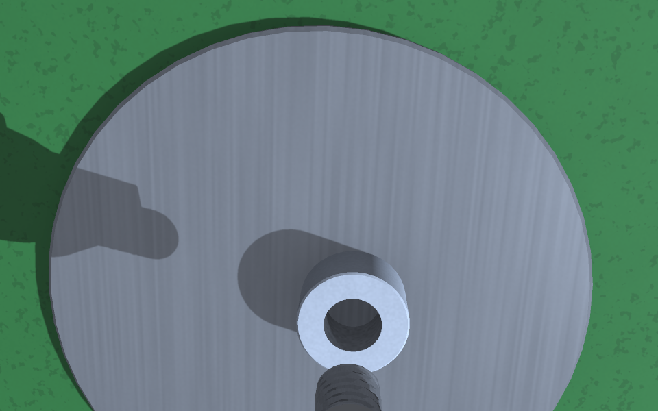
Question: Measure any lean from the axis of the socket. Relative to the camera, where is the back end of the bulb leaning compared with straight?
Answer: Away from the camera
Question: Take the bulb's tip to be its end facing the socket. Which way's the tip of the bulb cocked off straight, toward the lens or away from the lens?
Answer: Toward
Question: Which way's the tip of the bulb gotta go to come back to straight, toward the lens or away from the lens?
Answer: Away
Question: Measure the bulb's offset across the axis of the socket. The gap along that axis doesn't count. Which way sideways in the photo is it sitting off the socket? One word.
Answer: left
